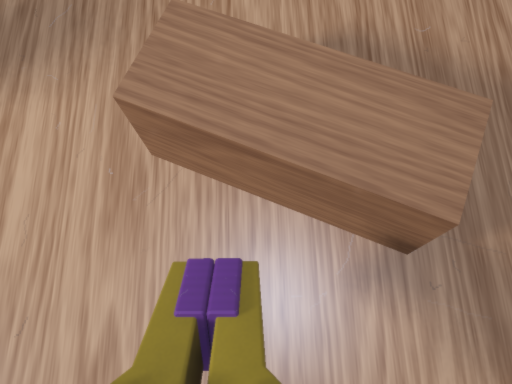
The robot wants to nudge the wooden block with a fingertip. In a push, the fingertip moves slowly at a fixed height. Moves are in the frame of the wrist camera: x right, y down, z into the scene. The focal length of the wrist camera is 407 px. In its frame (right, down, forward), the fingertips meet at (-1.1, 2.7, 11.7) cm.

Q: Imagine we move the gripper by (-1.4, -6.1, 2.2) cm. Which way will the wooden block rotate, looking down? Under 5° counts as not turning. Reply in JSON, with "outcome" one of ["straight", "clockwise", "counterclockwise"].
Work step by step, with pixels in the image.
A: The push goes from (217, 286) to (183, 93).
In the image, it goes mostly up.
The center of mass is at (294, 131). Projected to the push's height, it's at (297, 105).
The push's line passes left of the center of mass.
Pushing up, left of the center of mass, turns it clockwise.
Answer: {"outcome": "clockwise"}

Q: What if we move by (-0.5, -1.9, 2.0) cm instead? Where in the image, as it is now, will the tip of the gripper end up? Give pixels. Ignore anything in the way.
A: (207, 215)

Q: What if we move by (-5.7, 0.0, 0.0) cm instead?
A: (20, 286)

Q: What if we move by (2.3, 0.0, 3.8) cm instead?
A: (288, 263)
